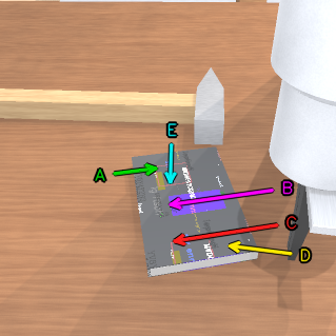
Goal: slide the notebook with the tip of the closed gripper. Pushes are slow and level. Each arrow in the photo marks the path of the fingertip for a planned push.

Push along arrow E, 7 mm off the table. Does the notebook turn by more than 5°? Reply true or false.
true
